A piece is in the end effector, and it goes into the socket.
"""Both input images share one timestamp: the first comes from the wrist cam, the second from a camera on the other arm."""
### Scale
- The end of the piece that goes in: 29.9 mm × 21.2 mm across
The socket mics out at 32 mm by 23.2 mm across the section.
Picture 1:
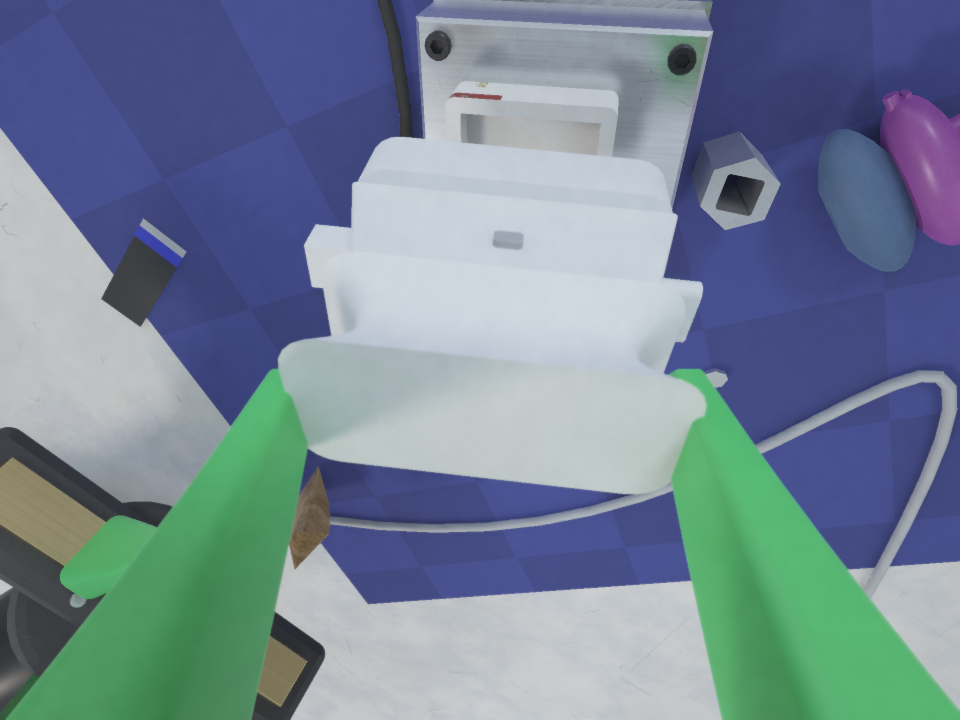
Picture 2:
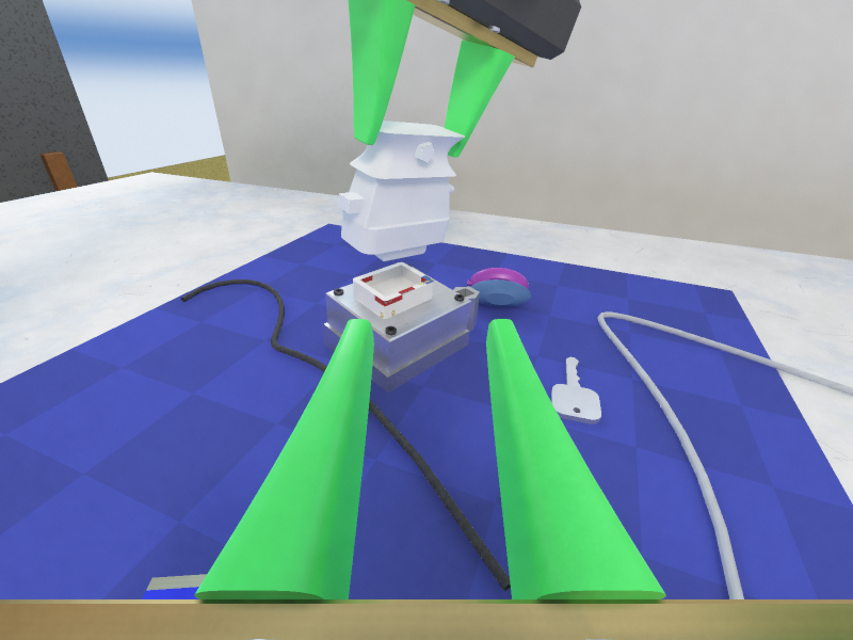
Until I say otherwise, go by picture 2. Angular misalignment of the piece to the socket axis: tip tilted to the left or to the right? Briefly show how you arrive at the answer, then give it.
Tip at (393, 249)
50 mm back along its center line: (407, 158)
If it were straight, that would be at (397, 157)
The difference has a component of 10.1 px to the right
At about 2.03 px/mm, that's 10.1 / 2.03 = 5.0 mm
Its tail end leans asin(5.0 / 50) = 6° that way, so its tip points to the left
Answer: left
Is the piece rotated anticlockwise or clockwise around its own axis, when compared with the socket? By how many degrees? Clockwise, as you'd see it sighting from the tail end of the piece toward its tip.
3° clockwise
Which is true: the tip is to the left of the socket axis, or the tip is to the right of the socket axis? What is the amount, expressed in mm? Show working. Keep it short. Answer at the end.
Tip at (393, 249), socket at (394, 279)
Gap along the axis ≈ 18.7 mm
Pushed straight in, it lands at (391, 278)
Its miss has a component of 2.3 px to the left
Scale that way ≈ 1.7 px/mm
Offset = 2.3 / 1.7 = 1.4 mm
Answer: 1.4 mm left
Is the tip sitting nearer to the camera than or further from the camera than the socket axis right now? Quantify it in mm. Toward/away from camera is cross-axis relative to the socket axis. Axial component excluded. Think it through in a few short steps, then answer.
Picture 2: tip at (393, 249), socket at (394, 279)
Picture 1: tip at (515, 194), socket at (526, 168)
Let g be the gap along the axis, d the offset away from picture 2's camera, and s the offset to the right in picture 2
s ≈ -1.3 mm
In picture 2 it looks 17.0 mm out along the axis: 0.87 g + 0.49 d = 17.0
In picture 1 it looks 5.7 mm out along the axis: 0.4 g - 0.81 d + 0.42 s = 5.7
Solving: g = 18.7 mm, d = 1.5 mm
Answer: 1.5 mm further
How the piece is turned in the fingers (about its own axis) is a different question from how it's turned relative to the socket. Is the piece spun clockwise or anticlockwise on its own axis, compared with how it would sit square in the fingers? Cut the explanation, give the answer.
clockwise
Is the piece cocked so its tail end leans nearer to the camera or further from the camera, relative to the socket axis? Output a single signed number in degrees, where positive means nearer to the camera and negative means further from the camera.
-1
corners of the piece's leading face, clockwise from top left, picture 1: (450, 142), (590, 155), (575, 241), (449, 228)
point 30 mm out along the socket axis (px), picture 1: (507, 228)
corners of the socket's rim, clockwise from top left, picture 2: (359, 279), (401, 265), (427, 280), (385, 296)
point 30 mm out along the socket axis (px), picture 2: (396, 232)
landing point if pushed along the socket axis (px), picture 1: (527, 159)
